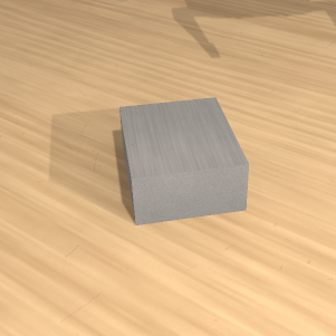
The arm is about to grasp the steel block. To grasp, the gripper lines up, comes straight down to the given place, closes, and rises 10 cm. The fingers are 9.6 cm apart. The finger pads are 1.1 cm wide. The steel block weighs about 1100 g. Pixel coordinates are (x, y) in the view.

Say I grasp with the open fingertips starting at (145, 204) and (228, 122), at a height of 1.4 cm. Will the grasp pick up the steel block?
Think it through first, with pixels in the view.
Way in: a finger hits the steel block at (141, 178).
Answer: No
